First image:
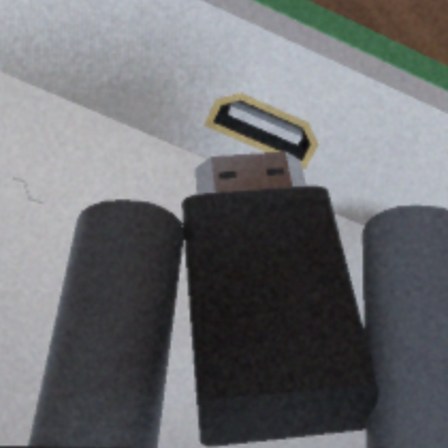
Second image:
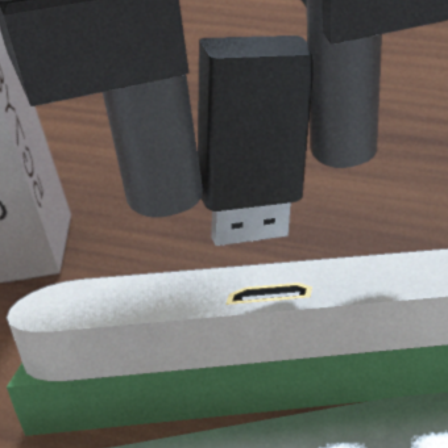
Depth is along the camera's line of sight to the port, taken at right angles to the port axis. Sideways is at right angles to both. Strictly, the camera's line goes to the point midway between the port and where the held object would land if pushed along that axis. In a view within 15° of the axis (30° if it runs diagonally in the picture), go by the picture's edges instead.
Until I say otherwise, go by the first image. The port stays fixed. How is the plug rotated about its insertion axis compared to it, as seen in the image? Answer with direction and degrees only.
counterclockwise 25 degrees
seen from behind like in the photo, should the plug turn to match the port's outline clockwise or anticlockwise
clockwise
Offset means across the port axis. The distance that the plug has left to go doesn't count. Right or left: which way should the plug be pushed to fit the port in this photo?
It should be pushed to the right.
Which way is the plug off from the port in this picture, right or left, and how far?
Left, 1.9 mm
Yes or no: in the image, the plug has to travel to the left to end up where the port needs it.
No
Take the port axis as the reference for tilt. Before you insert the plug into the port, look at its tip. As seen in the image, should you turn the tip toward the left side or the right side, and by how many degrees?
The right side, 9 degrees
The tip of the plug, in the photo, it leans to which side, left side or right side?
left
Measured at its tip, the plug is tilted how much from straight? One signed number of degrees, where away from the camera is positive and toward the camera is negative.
-14°
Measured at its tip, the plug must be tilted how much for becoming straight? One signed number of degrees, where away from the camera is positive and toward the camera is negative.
+14°
